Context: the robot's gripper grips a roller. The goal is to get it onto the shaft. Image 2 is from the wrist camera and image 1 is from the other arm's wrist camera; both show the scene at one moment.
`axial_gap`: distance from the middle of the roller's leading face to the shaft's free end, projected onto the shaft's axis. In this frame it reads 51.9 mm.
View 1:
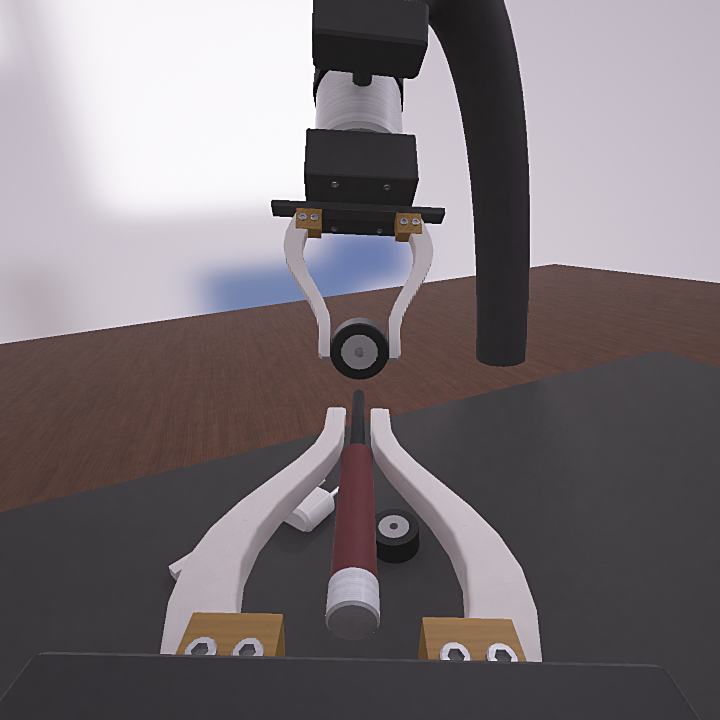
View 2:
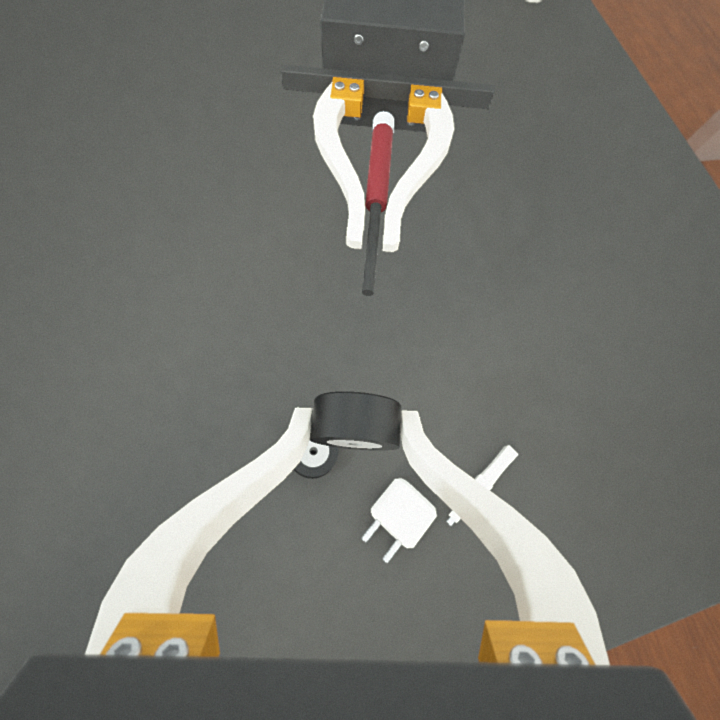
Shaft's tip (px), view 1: (358, 394)
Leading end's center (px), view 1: (359, 352)
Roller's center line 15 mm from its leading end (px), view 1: (359, 345)
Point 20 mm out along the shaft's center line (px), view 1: (359, 378)
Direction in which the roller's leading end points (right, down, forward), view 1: [0.01, 0.30, -0.95]
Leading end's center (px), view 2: (358, 402)
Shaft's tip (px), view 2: (367, 292)
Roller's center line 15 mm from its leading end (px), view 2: (354, 440)
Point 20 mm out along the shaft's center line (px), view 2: (364, 332)
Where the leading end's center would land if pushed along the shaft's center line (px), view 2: (368, 289)
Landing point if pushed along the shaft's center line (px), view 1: (358, 389)
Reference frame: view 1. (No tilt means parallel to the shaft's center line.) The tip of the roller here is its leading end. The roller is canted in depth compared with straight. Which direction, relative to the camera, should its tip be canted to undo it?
Away from the camera
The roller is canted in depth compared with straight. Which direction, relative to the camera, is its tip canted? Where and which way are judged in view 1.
Toward the camera
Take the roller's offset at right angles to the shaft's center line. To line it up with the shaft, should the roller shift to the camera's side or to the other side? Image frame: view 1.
the other side
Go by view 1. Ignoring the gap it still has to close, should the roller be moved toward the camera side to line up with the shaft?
No
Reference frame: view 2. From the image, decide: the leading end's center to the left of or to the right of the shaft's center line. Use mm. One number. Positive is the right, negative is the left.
0.1
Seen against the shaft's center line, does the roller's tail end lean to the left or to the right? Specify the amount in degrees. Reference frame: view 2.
0°
